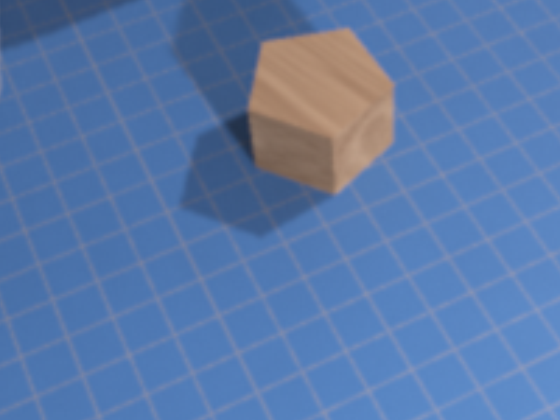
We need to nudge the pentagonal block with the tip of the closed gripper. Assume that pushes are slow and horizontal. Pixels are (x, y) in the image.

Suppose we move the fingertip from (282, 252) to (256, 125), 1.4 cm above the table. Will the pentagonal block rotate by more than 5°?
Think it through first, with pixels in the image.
In the image, it goes mostly up.
The center of mass is at (319, 109). Projected to the push's height, it's at (319, 116).
The push's line passes left of the center of mass.
Pushing up, left of the center of mass, turns it clockwise.
Answer: Yes.
